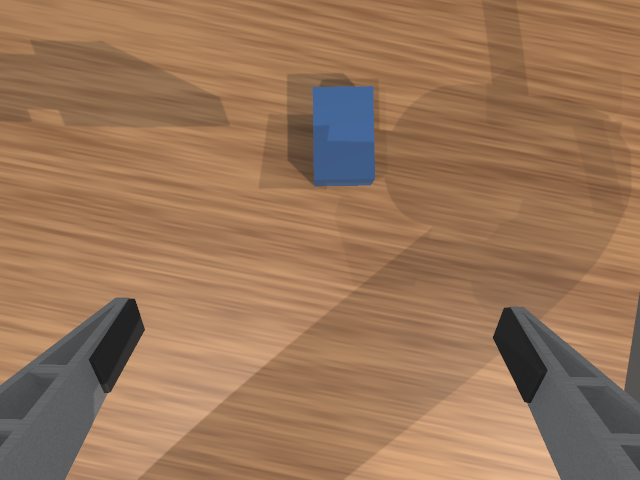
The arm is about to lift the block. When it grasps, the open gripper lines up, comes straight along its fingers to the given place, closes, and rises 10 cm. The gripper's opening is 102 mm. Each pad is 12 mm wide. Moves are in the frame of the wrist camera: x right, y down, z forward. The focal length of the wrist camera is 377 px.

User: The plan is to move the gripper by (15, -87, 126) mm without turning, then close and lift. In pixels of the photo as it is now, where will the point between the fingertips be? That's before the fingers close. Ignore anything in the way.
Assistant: (343, 135)

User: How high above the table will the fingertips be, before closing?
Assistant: 10 mm

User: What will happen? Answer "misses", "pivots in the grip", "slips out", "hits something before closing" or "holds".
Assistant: holds
